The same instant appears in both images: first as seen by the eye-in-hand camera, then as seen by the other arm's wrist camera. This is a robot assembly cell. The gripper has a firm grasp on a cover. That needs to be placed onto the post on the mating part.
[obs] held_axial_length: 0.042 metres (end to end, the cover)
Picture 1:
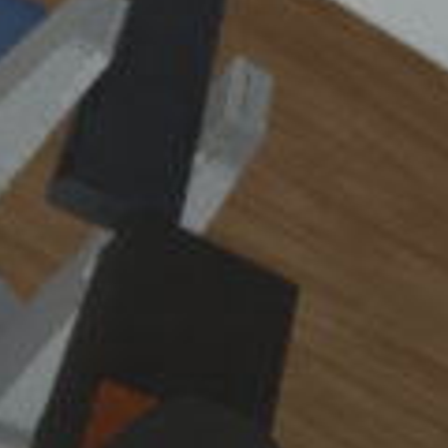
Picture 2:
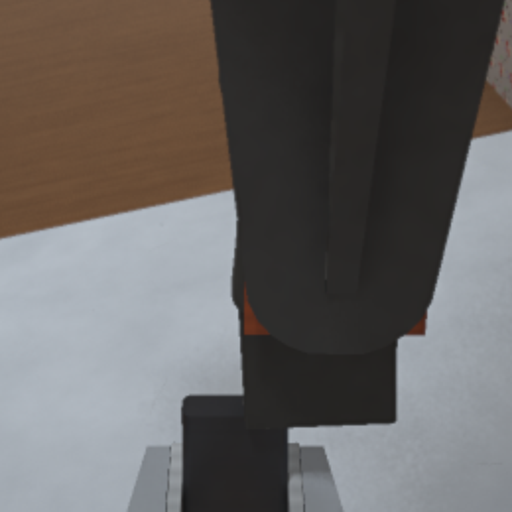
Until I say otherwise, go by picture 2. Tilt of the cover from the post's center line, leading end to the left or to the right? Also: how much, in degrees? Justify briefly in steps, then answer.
Leading end at x=318, y=401
10 mm back along its center line: x=316, y=330
If it were straight, that would be at x=320, y=325
The difference has a component of 4.0 px to the left
At about 8.93 px/mm, that's 4.0 / 8.93 = 0.4 mm
Its back end leans asin(0.4 / 10) = 2° that way, so its leading end points to the right
So: Right, 2 degrees
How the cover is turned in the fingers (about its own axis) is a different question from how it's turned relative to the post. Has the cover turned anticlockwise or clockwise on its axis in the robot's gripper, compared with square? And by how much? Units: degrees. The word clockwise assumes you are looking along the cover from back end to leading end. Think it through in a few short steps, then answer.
Across its leading end, its midline runs from x=244, y=404 to x=392, y=398
Square in the fingers, that would run from x=244, y=404 to x=392, y=398
So it's rolled about 0°
So: 0 degrees
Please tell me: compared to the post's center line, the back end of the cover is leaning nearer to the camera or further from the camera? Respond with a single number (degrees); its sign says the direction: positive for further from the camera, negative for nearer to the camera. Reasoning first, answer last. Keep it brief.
If it were straight, the cover would be seen about 53° from end-on
It's seen about 48° from end-on
Its back end leans 53 - 48 = 5° nearer to the camera, so its leading end points further from the camera
So: -5
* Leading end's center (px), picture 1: x=200, y=267
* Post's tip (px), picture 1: x=113, y=215
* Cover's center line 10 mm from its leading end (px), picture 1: x=171, y=375
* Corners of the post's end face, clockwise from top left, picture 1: x=62, y=174, x=184, y=229, x=162, y=254, x=40, y=201
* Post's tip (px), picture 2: x=235, y=405
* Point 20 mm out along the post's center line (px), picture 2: x=235, y=250
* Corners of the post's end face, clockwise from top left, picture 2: x=182, y=394, x=287, y=394, x=289, y=416, x=180, y=416
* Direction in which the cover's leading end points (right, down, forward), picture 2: [0.05, 0.93, 0.36]
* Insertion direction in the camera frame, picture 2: [0.00, 0.96, 0.28]
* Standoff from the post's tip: 0.9 mm
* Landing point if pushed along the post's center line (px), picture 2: x=318, y=408
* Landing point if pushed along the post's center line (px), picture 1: x=202, y=259
